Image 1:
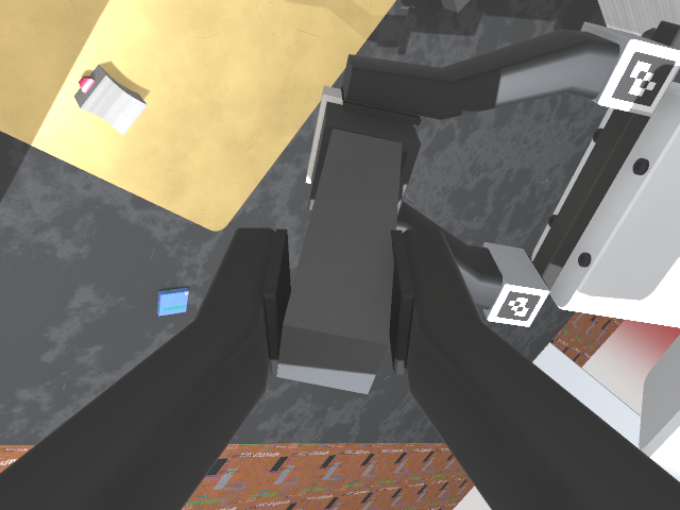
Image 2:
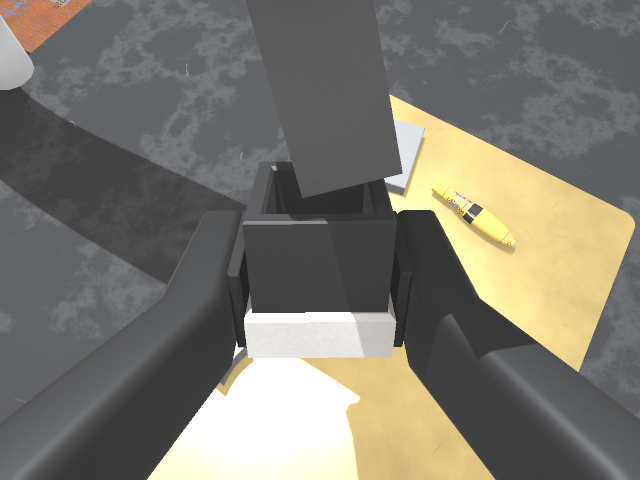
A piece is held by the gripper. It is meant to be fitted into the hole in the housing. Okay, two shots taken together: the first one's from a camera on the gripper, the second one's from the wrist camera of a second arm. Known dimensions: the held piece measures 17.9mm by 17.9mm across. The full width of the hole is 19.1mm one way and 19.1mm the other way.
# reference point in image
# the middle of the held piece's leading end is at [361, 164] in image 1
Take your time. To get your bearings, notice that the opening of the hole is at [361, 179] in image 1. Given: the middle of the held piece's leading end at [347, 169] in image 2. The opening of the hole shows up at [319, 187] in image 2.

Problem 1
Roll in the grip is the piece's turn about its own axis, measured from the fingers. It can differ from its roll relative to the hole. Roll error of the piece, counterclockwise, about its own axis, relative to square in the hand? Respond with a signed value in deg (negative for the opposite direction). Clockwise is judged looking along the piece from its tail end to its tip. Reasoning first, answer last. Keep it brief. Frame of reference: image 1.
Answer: Across its tip, its midline runs from [327, 157] to [394, 171]
Square in the fingers, that would run from [327, 161] to [394, 167]
So it's rolled about 8° clockwise
Answer: -8
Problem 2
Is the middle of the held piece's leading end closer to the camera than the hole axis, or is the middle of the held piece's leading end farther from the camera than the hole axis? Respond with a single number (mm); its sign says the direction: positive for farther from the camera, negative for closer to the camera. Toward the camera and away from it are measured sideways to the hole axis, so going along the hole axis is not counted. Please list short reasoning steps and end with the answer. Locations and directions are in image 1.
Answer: Image 1: tip at [361, 164], hole at [361, 179]
Image 2: tip at [347, 169], hole at [319, 187]
Let g be the gap along the axis, d the offset away from image 1's camera, and s the offset to the right in image 1
s ≈ 0.1 mm
In image 1 it looks -3.8 mm out along the axis: 0.42 g + 0.91 d = -3.8
In image 2 it looks 3.5 mm out along the axis: 0.9 g - 0.14 d - 0.42 s = 3.5
Solving: g = 3.1 mm, d = -5.6 mm
Answer: -5.6
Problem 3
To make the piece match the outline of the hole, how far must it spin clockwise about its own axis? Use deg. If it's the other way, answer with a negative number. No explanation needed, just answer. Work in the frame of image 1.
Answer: 3
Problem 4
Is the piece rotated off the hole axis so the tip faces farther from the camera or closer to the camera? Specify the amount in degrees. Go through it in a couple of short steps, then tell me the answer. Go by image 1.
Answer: Tip at [361, 164]
50 mm back along its center line: [336, 316]
If it were straight, that would be at [371, 276]
The difference has a component of 42.1 px farther from the camera
At about 4.2 px/mm, that's 42.1 / 4.2 = 10.0 mm
Its tail end leans asin(10.0 / 50) = 12° that way, so its tip points closer to the camera
Answer: Closer, 12°
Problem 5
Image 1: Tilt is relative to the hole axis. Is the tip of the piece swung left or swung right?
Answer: It's swung right.
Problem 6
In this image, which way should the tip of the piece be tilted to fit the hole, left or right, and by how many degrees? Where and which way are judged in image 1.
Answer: Left, 9 degrees
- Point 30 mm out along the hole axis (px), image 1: [367, 235]
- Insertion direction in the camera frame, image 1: [0.00, -0.56, 0.83]
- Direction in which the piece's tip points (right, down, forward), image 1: [0.13, -0.72, 0.69]
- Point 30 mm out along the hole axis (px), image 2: [318, 14]
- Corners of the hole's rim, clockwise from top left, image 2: [273, 167], [365, 167], [374, 211], [264, 212]
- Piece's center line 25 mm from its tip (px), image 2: [315, 29]
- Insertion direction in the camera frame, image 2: [0.00, 0.84, 0.54]
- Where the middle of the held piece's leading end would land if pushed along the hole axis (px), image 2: [346, 183]
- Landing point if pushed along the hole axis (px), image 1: [360, 160]
